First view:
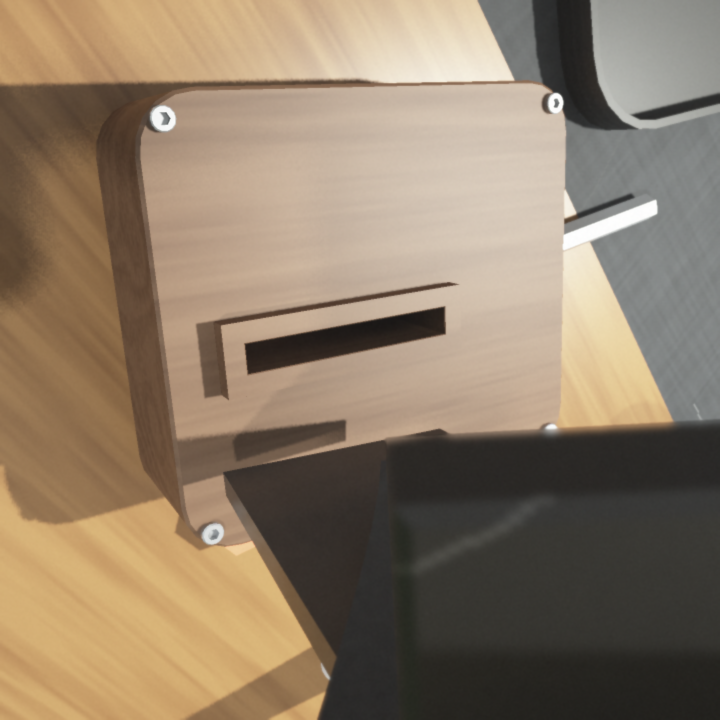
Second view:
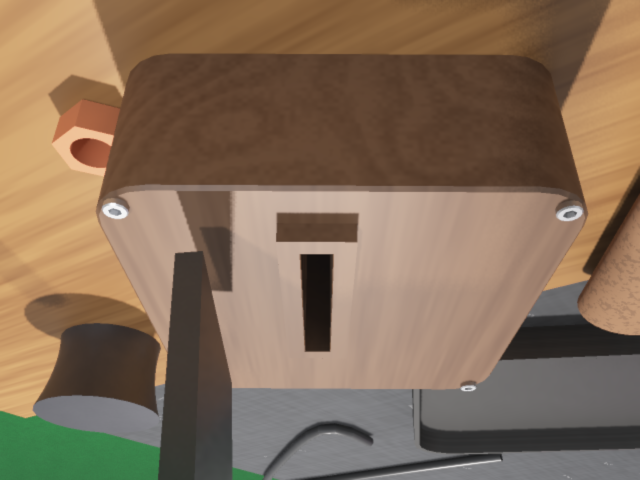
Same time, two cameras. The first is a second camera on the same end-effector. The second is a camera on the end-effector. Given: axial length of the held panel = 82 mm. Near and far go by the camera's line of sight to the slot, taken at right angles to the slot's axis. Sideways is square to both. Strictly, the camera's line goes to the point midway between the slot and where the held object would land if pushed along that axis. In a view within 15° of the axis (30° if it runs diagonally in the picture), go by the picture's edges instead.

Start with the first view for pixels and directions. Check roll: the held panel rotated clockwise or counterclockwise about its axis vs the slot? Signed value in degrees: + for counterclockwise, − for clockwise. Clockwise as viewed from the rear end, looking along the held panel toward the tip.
0

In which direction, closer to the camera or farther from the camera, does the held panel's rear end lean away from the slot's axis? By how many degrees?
closer, 11°

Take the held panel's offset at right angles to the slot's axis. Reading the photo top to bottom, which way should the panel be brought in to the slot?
Toward the top
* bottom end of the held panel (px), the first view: [337, 460]
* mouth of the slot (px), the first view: [352, 338]
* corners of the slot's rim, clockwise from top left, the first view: [244, 343], [444, 306], [445, 333], [248, 374]
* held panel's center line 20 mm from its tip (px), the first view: [371, 489]
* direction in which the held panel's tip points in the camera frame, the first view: [-0.34, -0.14, 0.93]
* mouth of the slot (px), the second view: [317, 309]
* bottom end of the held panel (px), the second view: [207, 326]
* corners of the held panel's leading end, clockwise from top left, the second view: [174, 252], [202, 250], [232, 382], [210, 384]
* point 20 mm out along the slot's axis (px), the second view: [316, 395]
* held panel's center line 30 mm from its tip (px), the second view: [203, 467]
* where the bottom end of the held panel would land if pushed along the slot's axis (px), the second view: [211, 288]
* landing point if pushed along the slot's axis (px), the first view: [318, 447]
